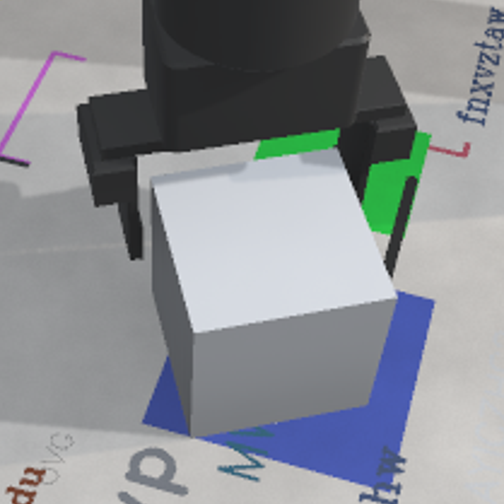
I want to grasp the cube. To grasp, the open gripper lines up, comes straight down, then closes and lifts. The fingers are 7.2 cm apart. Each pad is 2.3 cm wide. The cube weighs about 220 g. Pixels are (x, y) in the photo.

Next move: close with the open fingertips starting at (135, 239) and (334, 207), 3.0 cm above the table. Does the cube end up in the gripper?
Yes
